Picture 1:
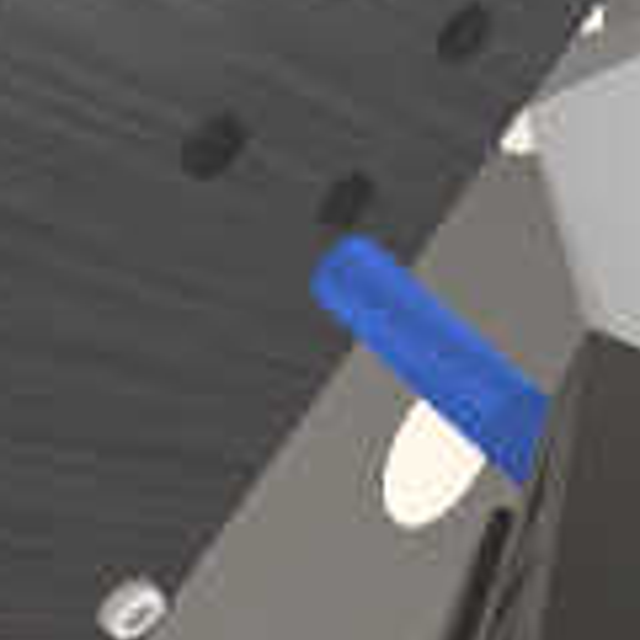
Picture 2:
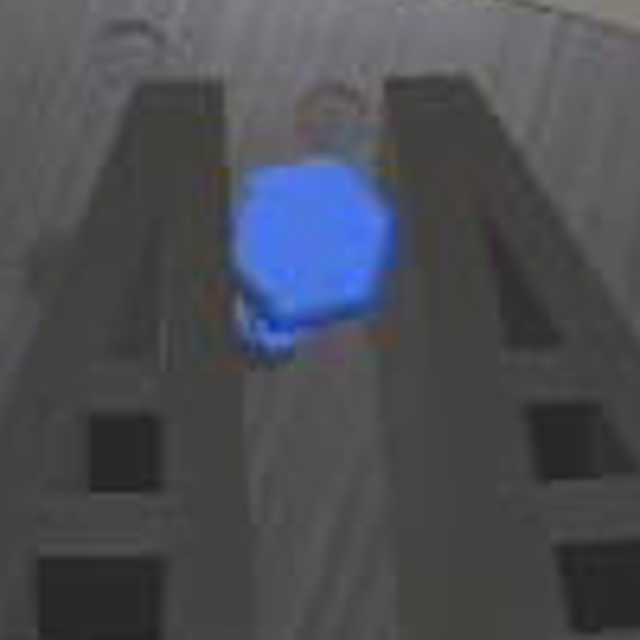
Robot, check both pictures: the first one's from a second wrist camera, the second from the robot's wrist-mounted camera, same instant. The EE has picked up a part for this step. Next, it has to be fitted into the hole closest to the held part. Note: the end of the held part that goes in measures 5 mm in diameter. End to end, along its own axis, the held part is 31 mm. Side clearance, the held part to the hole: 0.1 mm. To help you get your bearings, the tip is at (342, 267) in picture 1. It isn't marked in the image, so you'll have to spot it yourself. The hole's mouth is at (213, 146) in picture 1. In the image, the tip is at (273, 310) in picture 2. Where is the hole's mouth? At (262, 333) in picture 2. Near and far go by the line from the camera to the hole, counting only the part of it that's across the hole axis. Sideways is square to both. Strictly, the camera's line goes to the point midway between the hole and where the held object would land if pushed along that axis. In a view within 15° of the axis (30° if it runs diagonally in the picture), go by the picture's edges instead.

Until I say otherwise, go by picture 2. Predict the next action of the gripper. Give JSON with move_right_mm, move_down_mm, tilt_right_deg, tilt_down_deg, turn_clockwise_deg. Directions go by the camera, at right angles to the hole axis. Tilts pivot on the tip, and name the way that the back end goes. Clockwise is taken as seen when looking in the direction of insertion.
{"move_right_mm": 0.0, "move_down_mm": 0.0, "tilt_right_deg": 0, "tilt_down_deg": 0, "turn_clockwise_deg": 0}
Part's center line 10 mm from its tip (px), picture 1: (451, 367)
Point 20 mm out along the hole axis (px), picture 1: (413, 334)
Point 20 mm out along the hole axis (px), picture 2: (281, 296)
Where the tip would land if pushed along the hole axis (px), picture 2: (262, 333)
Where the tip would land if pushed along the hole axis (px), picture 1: (213, 146)
